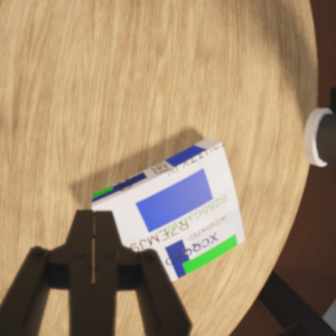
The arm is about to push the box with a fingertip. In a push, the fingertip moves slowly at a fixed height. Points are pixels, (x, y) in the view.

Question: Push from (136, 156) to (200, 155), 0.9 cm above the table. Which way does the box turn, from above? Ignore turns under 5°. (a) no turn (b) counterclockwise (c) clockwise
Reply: c
